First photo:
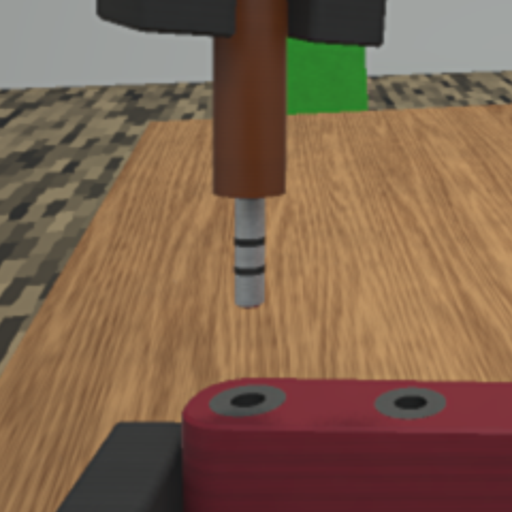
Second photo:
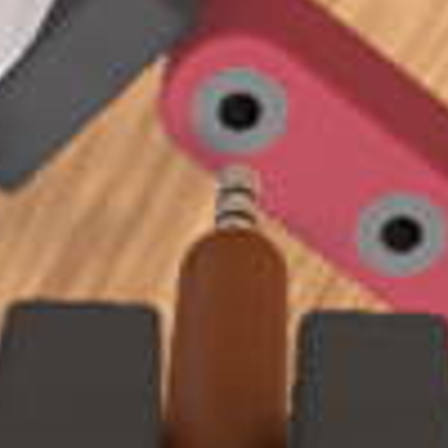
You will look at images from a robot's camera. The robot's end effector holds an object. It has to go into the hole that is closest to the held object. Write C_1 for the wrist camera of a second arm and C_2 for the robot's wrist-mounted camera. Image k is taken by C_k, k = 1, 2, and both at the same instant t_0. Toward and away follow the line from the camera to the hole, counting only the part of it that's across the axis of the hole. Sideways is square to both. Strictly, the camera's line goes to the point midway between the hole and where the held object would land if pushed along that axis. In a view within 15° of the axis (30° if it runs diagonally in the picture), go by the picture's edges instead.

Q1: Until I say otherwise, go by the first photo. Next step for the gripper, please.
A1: It's lined up and straight, so slide it straight in.
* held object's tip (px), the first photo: (249, 305)
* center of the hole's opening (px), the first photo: (248, 400)
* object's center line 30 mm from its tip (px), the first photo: (250, 58)
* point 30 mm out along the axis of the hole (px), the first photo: (248, 159)
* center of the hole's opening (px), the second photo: (239, 111)
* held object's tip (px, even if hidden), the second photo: (238, 178)
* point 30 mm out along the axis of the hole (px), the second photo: (228, 309)
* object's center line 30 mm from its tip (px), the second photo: (225, 416)
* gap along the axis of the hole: 12 mm
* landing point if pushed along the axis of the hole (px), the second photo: (242, 109)
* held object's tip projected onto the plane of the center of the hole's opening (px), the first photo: (249, 399)
